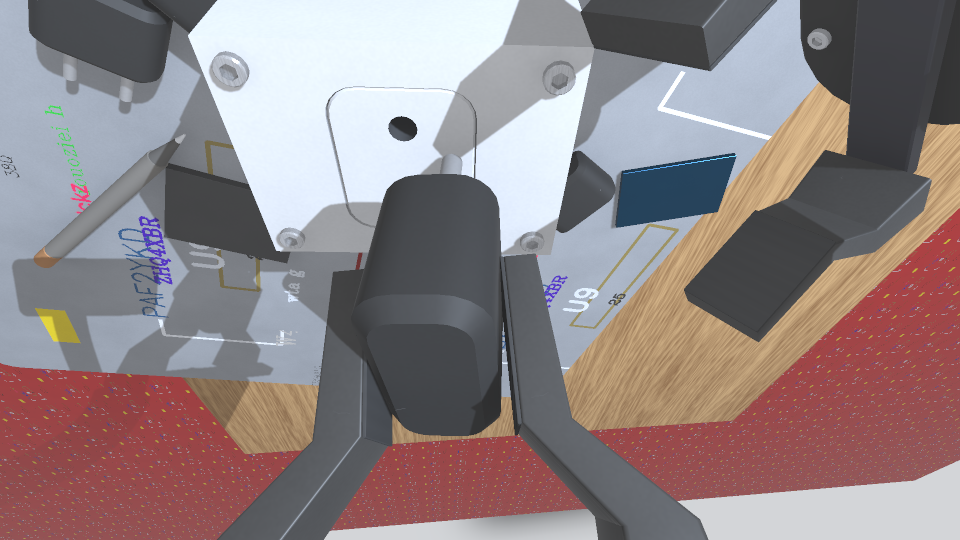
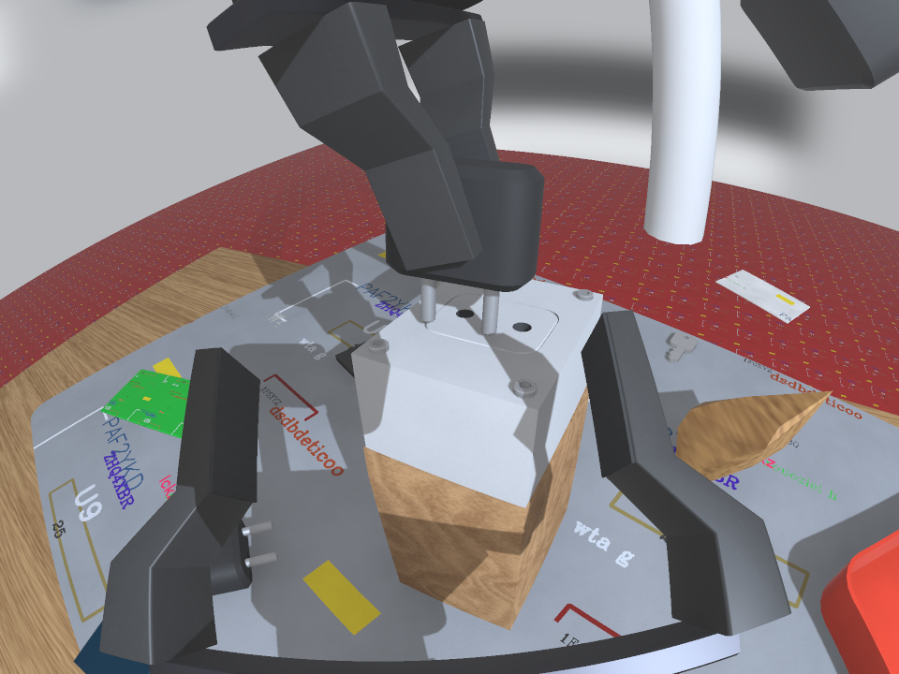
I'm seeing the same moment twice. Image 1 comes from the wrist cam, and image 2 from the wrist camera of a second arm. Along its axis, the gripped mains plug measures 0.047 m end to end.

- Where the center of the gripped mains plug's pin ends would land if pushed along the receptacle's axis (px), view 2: (457, 331)
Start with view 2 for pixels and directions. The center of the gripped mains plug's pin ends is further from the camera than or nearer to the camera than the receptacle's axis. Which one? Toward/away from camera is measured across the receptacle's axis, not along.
Nearer
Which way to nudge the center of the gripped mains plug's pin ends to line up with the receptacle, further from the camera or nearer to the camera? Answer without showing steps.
Further
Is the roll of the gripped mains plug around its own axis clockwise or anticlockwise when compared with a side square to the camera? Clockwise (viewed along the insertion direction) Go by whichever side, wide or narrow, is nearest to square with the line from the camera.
Clockwise
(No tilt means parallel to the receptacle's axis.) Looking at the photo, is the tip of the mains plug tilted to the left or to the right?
To the left.
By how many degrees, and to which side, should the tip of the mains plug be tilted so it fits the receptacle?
2.3° to the right
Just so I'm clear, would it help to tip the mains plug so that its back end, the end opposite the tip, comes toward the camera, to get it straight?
Yes
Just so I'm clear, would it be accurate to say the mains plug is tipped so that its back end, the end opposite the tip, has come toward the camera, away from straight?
No
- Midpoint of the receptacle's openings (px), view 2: (492, 320)
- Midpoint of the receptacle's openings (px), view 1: (406, 167)
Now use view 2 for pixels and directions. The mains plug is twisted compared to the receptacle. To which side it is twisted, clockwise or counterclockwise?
Counterclockwise
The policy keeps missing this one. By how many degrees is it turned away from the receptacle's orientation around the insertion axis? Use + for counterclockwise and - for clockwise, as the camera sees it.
5.6°
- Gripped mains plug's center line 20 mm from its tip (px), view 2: (460, 260)
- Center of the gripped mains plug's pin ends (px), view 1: (456, 196)
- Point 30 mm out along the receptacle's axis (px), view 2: (495, 225)
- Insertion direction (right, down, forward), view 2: [0.02, 0.86, 0.51]
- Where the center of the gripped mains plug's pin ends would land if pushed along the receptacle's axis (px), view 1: (456, 191)
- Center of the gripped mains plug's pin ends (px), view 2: (457, 326)
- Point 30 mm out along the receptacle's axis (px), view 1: (391, 275)
